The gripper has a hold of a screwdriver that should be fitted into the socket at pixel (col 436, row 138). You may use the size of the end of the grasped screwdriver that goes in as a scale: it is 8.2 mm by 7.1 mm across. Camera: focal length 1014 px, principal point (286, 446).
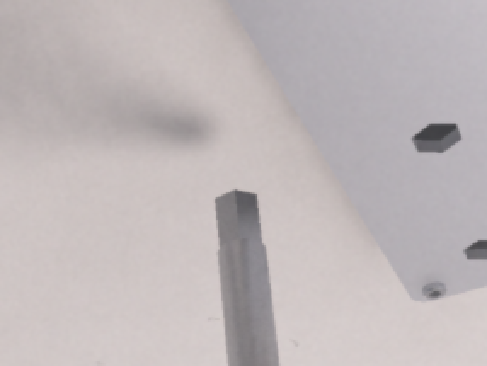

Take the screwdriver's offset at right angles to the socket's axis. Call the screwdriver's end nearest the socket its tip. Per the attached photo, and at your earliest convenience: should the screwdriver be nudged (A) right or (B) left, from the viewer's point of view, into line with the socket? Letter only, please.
A
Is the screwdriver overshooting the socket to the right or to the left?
left
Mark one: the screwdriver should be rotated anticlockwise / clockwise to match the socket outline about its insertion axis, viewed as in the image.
anticlockwise
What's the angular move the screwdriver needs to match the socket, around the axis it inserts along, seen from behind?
19 degrees counterclockwise
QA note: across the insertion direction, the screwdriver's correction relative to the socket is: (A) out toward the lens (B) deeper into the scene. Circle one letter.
A
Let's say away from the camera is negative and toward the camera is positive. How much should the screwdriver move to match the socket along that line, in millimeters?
+5 mm
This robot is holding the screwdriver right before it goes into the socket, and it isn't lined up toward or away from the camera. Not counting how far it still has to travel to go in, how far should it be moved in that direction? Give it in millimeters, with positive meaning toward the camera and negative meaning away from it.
+5 mm
